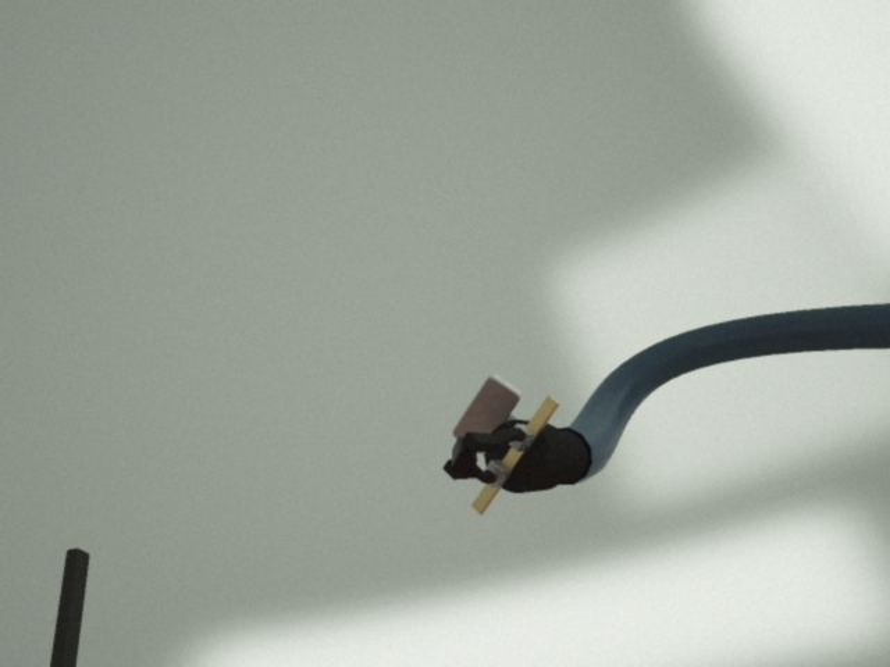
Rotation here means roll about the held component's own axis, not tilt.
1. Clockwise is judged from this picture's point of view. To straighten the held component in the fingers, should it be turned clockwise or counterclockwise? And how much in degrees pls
10° clockwise
